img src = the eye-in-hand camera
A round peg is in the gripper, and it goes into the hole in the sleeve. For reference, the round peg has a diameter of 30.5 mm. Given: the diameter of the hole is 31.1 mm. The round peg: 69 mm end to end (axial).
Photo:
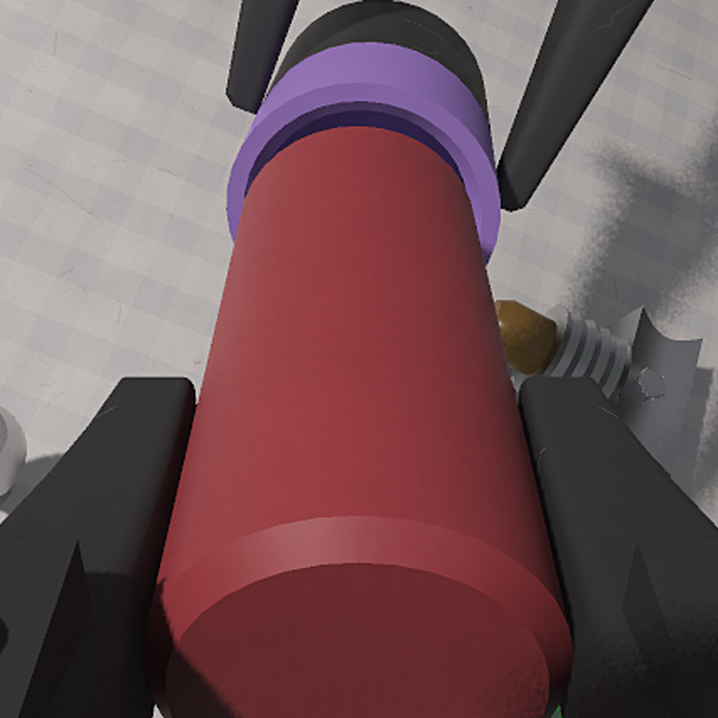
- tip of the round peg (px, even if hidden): x=357, y=229
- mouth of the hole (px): x=362, y=216
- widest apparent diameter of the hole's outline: 211 px
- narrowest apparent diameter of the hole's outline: 189 px
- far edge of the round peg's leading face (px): x=343, y=313
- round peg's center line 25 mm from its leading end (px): x=357, y=337
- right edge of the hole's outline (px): x=466, y=232
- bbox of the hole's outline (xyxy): [257, 115, 468, 306]
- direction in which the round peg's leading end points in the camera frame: [0.00, -0.51, 0.86]
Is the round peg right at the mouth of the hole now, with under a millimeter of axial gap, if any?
no
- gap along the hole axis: 14.4 mm
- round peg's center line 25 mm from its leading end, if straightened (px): x=340, y=332
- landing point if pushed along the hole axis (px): x=364, y=185
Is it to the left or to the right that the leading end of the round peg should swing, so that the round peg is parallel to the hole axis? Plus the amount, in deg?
4.4 degrees right
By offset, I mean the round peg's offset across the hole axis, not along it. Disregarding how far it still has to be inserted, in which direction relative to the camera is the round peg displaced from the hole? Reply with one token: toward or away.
toward
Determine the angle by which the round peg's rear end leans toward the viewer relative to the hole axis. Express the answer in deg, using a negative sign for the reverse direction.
-0.9
